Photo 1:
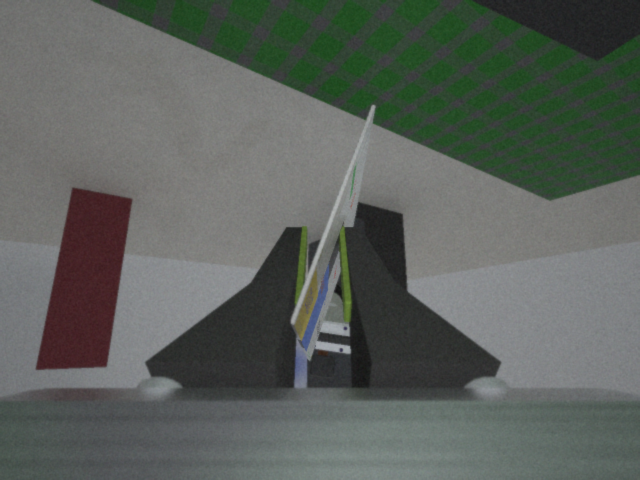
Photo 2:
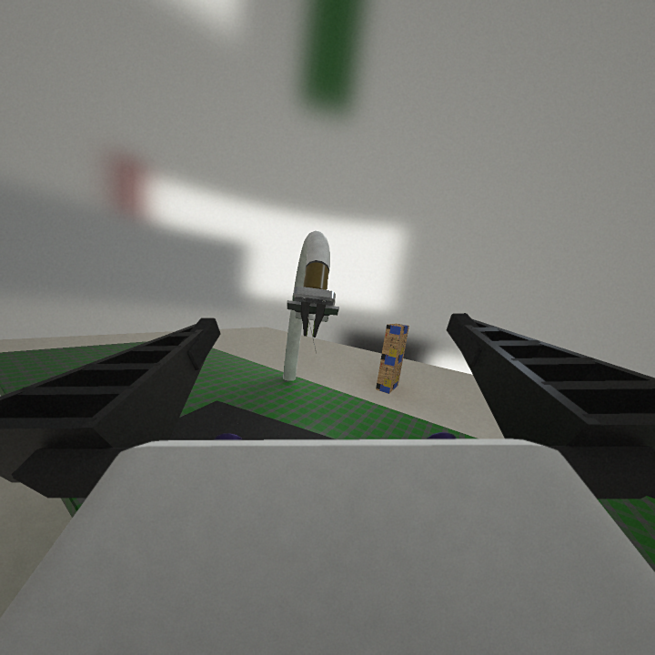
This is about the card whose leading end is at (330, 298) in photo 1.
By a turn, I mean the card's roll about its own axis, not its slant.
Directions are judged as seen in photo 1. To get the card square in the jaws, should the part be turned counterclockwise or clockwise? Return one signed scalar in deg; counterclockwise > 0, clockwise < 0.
19
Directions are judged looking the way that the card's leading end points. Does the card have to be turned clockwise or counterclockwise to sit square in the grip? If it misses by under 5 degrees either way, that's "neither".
Counterclockwise
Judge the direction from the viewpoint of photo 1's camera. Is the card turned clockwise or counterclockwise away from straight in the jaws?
Clockwise
